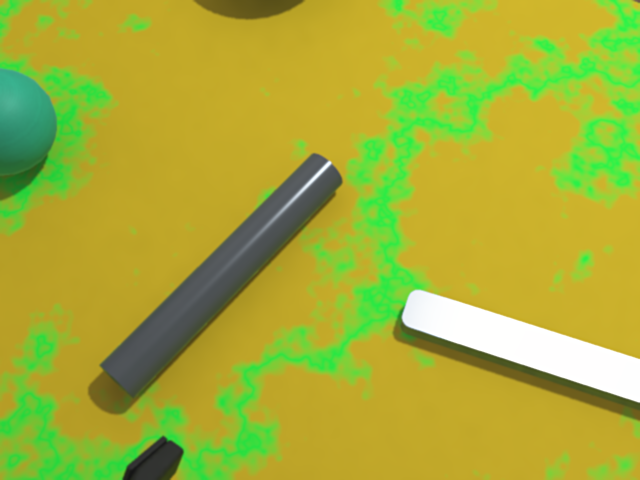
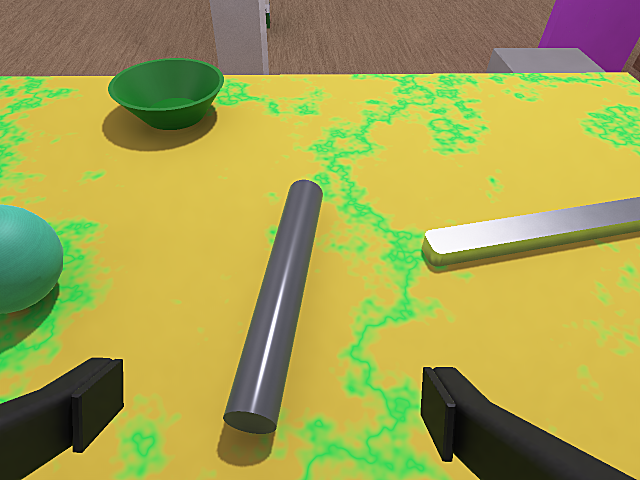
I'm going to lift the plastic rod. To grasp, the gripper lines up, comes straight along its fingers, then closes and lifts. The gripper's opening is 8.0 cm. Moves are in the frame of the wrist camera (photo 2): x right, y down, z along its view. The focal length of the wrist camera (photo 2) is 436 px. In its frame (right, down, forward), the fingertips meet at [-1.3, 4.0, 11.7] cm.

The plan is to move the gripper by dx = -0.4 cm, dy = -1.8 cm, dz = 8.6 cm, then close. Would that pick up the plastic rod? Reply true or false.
false

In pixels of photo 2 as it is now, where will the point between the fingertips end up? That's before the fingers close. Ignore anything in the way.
[285, 285]

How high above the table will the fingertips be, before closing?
3.2 cm

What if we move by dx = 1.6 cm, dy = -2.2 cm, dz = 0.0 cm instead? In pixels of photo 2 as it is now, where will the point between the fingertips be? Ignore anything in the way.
[333, 304]

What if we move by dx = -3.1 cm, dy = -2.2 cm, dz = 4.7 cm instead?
[204, 287]
